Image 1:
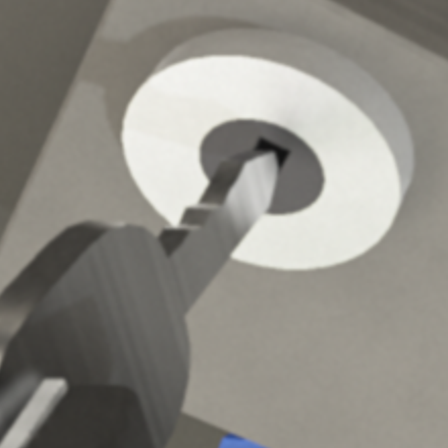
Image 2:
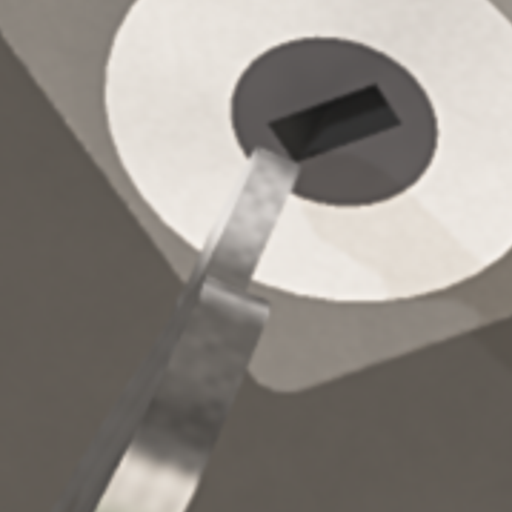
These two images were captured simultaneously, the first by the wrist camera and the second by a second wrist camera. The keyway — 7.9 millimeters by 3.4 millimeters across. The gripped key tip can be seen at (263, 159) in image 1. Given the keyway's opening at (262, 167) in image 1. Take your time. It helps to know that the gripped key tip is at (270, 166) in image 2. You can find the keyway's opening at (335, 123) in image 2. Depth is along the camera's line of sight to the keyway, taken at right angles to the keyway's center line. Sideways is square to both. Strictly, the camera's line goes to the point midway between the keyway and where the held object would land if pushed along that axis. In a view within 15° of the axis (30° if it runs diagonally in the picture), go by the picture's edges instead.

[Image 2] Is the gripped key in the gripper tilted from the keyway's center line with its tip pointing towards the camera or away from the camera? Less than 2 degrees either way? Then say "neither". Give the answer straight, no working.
Towards
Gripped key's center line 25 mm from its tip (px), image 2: (144, 439)
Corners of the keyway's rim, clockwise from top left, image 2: (266, 122), (376, 82), (402, 123), (294, 163)
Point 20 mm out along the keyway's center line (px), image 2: (226, 302)
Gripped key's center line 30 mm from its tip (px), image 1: (88, 376)
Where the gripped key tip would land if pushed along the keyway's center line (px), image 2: (283, 144)
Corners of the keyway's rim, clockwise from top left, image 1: (260, 135), (291, 151), (263, 198), (233, 184)

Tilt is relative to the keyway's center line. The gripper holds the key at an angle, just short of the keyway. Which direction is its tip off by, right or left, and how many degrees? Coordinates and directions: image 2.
Left, 5 degrees

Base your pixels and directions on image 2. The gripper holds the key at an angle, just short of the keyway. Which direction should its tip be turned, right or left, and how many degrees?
Right, 5 degrees

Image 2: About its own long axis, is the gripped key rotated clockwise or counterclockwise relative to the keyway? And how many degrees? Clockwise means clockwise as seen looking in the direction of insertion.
Counterclockwise, 33 degrees

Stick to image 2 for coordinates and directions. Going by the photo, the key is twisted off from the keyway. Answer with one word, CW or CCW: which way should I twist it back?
CW

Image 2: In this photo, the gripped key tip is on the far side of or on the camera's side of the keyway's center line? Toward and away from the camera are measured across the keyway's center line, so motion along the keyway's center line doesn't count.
Far side

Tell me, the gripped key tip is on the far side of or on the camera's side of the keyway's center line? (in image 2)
Far side
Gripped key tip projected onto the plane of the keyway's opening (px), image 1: (273, 143)
